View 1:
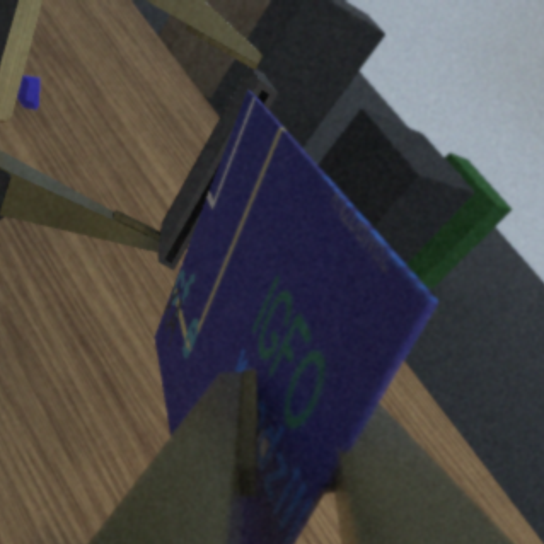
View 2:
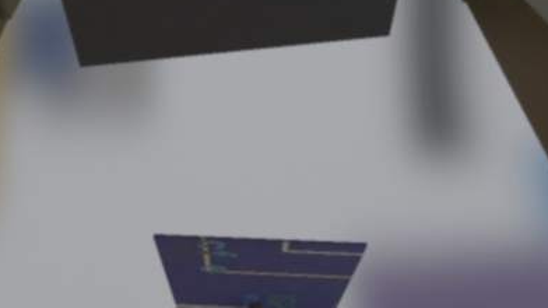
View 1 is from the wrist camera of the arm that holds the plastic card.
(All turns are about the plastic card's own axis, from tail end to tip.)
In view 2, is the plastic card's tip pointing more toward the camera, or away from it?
toward
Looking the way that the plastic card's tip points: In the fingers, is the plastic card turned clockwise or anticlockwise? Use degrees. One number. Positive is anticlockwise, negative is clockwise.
-27
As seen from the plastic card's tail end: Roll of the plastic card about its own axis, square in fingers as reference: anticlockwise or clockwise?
clockwise
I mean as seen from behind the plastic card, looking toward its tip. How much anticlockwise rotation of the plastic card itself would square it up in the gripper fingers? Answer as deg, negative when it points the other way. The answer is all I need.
27
